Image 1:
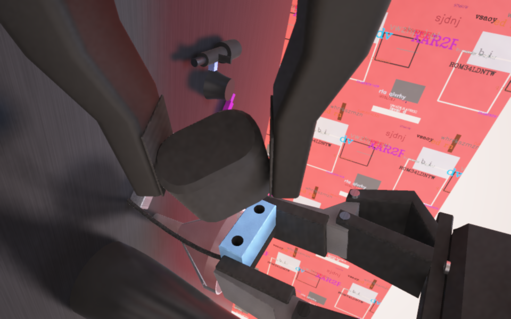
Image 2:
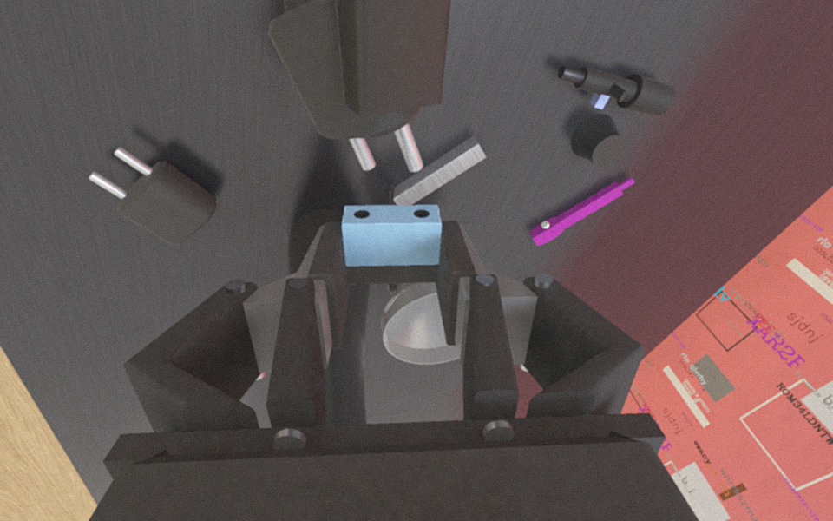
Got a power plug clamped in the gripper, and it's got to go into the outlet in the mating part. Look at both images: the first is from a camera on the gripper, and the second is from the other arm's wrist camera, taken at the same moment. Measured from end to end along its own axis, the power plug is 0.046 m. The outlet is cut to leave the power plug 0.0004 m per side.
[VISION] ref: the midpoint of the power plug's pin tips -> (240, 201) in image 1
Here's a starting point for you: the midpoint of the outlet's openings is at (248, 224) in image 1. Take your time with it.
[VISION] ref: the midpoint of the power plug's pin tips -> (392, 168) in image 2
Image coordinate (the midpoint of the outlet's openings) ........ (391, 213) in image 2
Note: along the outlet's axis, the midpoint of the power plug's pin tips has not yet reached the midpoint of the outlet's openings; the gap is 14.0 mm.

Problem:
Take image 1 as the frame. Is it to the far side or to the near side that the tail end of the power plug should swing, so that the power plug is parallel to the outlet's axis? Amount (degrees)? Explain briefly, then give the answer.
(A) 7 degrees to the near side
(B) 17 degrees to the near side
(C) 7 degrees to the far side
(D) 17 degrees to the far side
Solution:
Leading end at (240, 201)
30 mm back along its center line: (220, 169)
If it were straight, that would be at (235, 147)
The difference has a component of 17.3 px to the near side
At about 1.97 px/mm, that's 17.3 / 1.97 = 8.8 mm
Its tail end leans asin(8.8 / 30) = 17° that way, so its leading end points to the far side
So: D
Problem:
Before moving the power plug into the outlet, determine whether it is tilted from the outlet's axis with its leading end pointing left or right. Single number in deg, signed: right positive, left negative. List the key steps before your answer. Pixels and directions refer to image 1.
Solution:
Leading end at (240, 201)
30 mm back along its center line: (220, 169)
If it were straight, that would be at (235, 147)
The difference has a component of 15.9 px left
At about 2.92 px/mm, that's 15.9 / 2.92 = 5.4 mm
Its tail end leans asin(5.4 / 30) = 10° that way, so its leading end points right
So: 10
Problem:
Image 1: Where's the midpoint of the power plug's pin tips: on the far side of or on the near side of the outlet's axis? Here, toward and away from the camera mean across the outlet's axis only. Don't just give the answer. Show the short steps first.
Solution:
Image 1: leading end at (240, 201), outlet at (248, 224)
Image 2: leading end at (392, 168), outlet at (391, 213)
Let g be the gap along the axis, d the offset away from image 1's camera, and s the offset to the right in image 1
s ≈ -2.7 mm
In image 1 it looks 9.8 mm out along the axis: 0.57 g + 0.82 d + 0.01 s = 9.8
In image 2 it looks 13.8 mm out along the axis: 0.85 g + 0.3 d - 0.42 s = 13.8
Solving: g = 14.1 mm, d = 2.2 mm
So: far side
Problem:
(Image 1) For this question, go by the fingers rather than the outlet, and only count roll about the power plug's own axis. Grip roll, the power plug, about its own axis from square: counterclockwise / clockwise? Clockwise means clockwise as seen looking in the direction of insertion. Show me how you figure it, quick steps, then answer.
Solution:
Across its leading end, its midline runs from (215, 213) to (265, 188)
Square in the fingers, that would run from (214, 202) to (267, 199)
So it's rolled about 26° counterclockwise
So: counterclockwise
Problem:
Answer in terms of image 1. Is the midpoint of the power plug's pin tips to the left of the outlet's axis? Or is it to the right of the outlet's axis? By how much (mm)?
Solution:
left, 2.7 mm
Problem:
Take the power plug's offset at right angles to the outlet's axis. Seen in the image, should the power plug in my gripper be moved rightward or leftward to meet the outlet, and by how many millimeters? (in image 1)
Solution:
Rightward, 2.7 mm
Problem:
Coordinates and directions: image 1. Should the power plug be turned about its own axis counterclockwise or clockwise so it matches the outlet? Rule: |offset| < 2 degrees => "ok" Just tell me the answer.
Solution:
counterclockwise
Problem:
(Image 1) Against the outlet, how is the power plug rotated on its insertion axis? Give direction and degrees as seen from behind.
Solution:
Clockwise 37°
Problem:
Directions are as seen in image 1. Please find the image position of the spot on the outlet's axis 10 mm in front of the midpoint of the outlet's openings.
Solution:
(247, 210)
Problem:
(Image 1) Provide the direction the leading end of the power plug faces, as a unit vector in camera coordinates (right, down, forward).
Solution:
[0.18, 0.47, 0.86]
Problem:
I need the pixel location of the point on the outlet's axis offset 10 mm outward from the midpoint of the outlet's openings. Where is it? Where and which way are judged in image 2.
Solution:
(391, 185)
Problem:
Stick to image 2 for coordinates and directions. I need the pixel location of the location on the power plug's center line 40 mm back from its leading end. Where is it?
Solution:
(333, 26)
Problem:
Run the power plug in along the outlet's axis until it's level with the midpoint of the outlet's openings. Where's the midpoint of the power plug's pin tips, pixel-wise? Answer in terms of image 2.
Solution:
(392, 208)
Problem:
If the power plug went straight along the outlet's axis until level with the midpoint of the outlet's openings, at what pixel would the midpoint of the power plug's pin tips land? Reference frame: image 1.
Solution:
(242, 220)
